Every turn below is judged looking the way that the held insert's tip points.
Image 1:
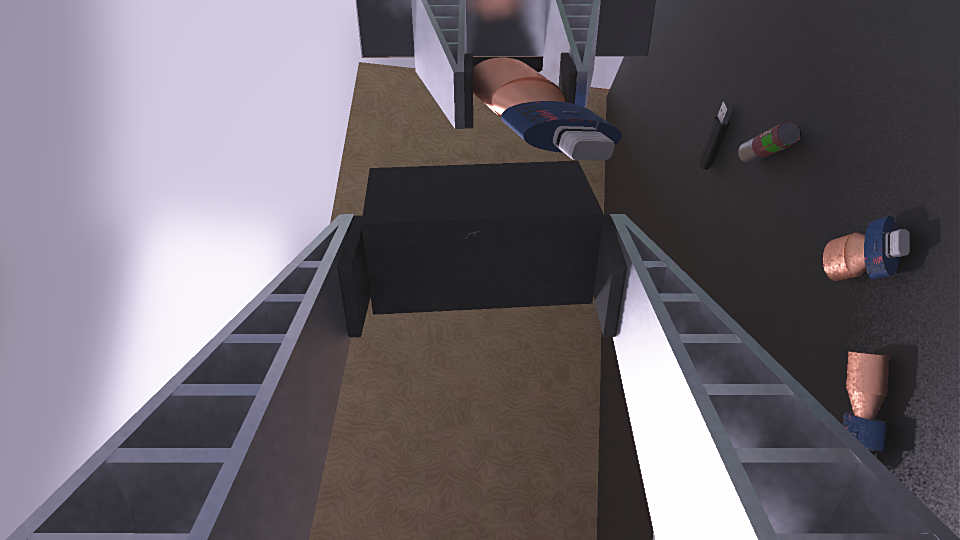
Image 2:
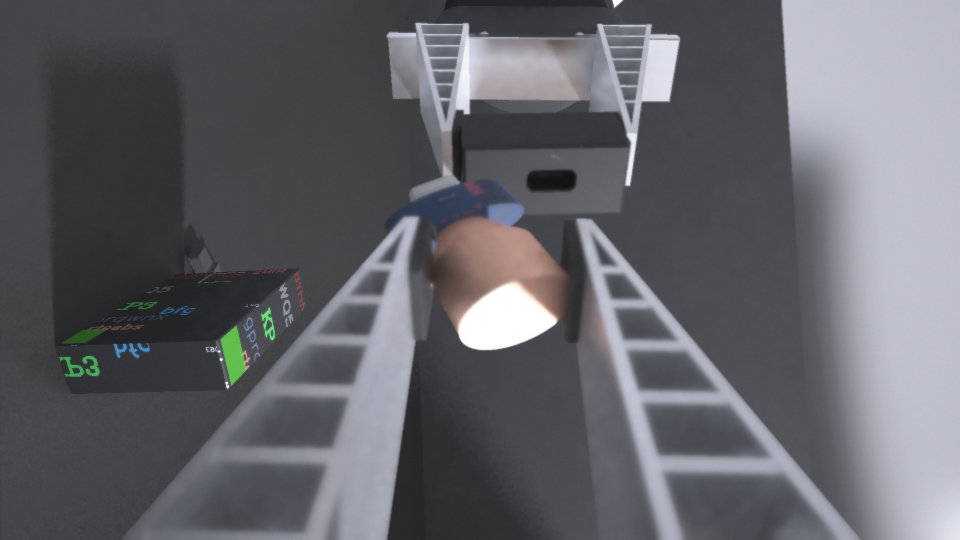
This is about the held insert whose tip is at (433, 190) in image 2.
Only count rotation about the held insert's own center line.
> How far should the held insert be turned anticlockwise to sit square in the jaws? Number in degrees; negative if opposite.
-11
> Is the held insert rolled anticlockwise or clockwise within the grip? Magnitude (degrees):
anticlockwise, 11 degrees
